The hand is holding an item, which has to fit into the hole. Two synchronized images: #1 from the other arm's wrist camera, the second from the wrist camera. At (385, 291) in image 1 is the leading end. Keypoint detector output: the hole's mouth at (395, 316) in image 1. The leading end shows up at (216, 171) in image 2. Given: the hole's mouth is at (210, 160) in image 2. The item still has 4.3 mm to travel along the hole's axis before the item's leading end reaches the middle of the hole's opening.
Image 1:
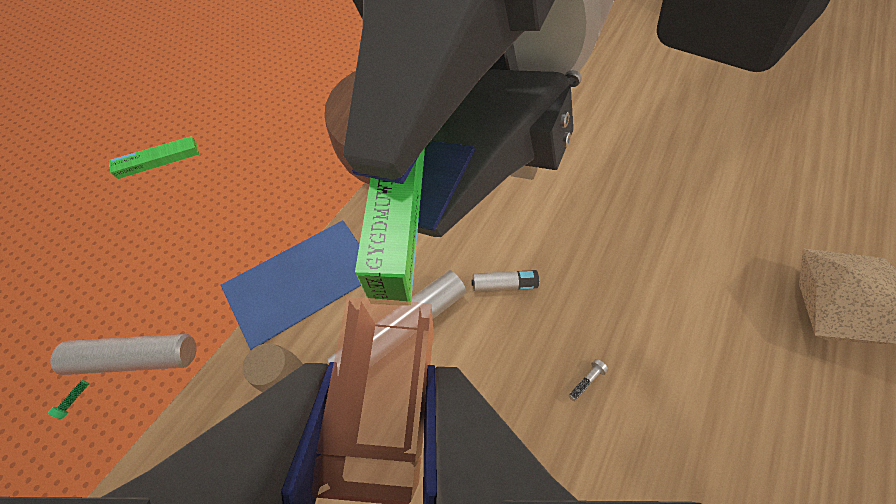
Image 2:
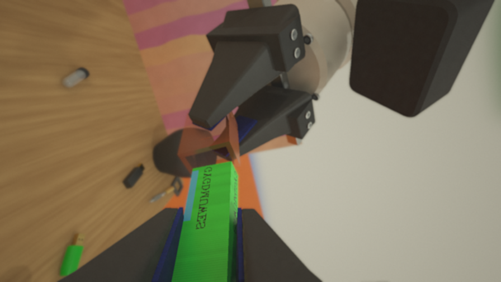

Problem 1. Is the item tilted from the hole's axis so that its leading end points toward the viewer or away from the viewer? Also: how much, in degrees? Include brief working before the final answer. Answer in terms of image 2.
Leading end at (216, 171)
30 mm back along its center line: (208, 247)
If it were straight, that would be at (213, 244)
The difference has a component of 2.7 px away from the viewer
At about 1.49 px/mm, that's 2.7 / 1.49 = 1.8 mm
Its tail end leans asin(1.8 / 30) = 3° that way, so its leading end points toward the viewer
Answer: 3° toward
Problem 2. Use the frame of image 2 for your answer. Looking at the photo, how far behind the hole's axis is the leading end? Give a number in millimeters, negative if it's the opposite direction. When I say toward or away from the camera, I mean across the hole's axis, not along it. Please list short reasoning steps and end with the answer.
Image 2: leading end at (216, 171), hole at (210, 160)
Image 1: leading end at (385, 291), hole at (395, 316)
Let g be the gap along the axis, d the offset away from image 2's camera, and s the offset to the right in image 2
s ≈ 2.6 mm
In image 2 it looks 4.2 mm out along the axis: 0.71 g + 0.7 d - 0.01 s = 4.2
In image 1 it looks 4.5 mm out along the axis: 0.97 g - 0.13 d + 0.21 s = 4.5
Solving: g = 4.3 mm, d = 1.7 mm
Answer: 1.7
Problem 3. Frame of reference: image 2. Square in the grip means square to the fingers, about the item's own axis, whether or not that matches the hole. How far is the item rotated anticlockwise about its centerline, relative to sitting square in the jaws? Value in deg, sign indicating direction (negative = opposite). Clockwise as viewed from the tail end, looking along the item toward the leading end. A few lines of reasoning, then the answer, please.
Across its leading end, its midline runs from (198, 174) to (233, 167)
Square in the fingers, that would run from (197, 170) to (234, 171)
So it's rolled about 19° anticlockwise
Answer: 19
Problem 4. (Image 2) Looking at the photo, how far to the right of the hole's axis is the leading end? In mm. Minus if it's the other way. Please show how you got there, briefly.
Leading end at (216, 171), hole at (210, 160)
Gap along the axis ≈ 4.3 mm
Pushed straight in, it lands at (216, 163)
Its miss has a component of 6.4 px to the right
Scale that way ≈ 2.41 px/mm
Offset = 6.4 / 2.41 = 2.7 mm
Answer: 2.7
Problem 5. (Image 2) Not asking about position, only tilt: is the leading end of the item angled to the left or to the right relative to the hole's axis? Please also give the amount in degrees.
3° right
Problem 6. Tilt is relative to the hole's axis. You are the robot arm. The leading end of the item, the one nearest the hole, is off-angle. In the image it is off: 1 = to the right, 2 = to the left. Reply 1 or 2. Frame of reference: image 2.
1
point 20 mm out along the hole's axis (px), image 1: (407, 228)
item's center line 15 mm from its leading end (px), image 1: (393, 228)
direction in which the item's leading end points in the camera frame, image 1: [-0.04, 0.88, -0.47]
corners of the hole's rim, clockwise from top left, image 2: (184, 156), (226, 146), (234, 164), (195, 173)
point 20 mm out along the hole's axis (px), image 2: (207, 201)
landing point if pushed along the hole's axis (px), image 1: (381, 312)
